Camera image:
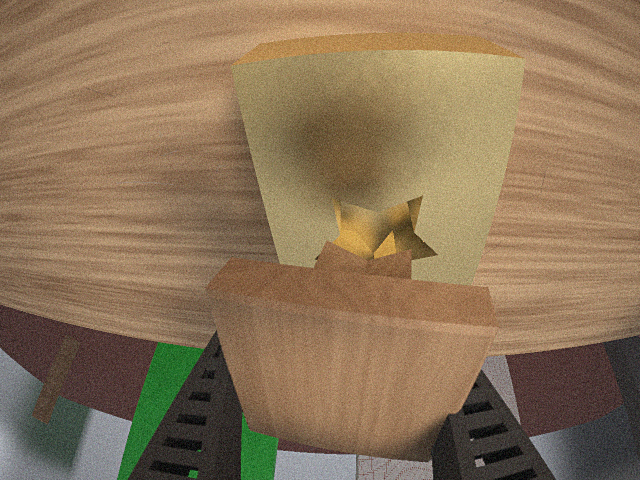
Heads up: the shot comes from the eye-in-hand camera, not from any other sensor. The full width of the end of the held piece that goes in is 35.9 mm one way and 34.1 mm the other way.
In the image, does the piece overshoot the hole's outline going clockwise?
Yes.
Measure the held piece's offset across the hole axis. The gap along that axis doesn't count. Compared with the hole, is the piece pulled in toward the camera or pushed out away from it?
Pulled in
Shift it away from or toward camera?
Away
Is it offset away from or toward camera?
Toward
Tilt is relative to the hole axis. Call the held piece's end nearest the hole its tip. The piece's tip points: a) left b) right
b
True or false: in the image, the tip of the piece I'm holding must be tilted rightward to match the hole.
False
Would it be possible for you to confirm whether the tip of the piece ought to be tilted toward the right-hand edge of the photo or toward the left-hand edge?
It ought to be tilted toward the left-hand edge.
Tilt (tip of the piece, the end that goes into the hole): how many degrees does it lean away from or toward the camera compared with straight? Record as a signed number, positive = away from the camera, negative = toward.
16°
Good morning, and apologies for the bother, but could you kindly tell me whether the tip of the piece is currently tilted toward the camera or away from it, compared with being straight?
Away
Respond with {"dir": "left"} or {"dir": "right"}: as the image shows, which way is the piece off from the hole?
{"dir": "left"}
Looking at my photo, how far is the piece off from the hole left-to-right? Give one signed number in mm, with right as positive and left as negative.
-4.5 mm
